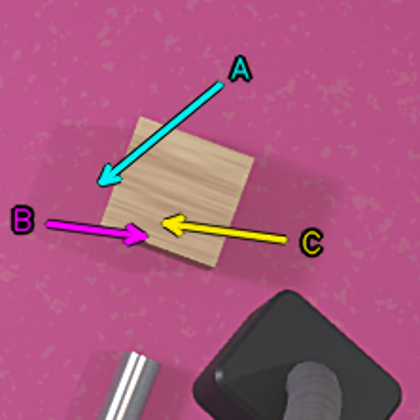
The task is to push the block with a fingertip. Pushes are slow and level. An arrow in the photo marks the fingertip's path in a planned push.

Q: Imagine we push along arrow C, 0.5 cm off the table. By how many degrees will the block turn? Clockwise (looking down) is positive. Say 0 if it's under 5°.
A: 28
